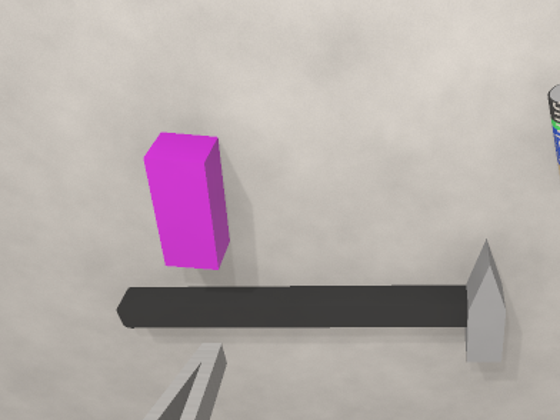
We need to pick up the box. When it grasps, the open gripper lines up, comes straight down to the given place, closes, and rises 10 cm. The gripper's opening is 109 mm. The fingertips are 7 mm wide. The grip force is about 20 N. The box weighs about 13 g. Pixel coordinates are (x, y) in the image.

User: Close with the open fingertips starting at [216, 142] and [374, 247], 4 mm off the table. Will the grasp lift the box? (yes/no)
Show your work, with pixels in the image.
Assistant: Way in: a finger hits the box at [204, 163].
Answer: no
